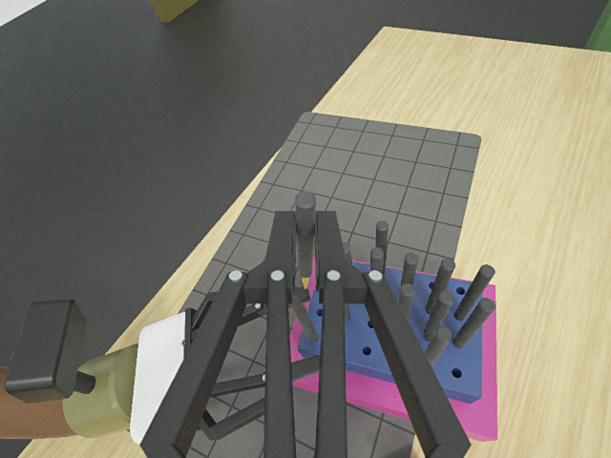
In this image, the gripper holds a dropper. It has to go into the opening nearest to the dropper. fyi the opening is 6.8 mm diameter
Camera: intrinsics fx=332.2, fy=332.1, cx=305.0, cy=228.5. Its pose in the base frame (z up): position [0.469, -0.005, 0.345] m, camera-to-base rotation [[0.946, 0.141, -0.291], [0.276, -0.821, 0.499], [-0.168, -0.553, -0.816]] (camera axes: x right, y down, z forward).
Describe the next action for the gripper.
Tilt the dropper's rear end 7° to the left and 8° away from the viewer, pivoting on its tip. Move the dropper 3.7 mm to the right and 3.5 mm away from the viewer. Then guide it straight in.
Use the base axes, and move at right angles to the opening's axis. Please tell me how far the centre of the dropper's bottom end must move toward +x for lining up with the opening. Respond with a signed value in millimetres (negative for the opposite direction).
1.0
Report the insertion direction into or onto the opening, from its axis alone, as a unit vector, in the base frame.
[0.00, 0.00, -1.00]
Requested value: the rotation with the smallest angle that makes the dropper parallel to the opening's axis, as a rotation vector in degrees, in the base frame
[-2, -11, 0]
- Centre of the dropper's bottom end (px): (305, 288)
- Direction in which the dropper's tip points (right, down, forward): [0.00, 0.48, 0.88]
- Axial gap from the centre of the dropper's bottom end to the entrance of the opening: 61.2 mm
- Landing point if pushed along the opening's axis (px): (317, 318)
